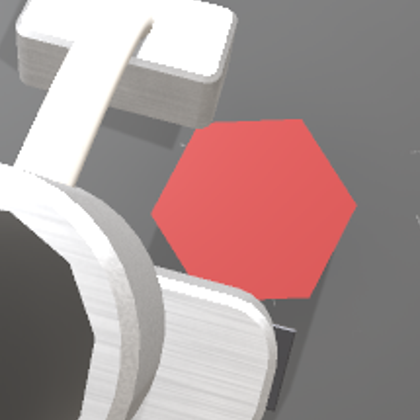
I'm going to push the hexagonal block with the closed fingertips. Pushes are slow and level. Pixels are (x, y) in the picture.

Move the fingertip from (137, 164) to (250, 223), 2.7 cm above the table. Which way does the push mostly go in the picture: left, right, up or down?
right

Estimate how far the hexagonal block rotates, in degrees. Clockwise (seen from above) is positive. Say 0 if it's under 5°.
-16
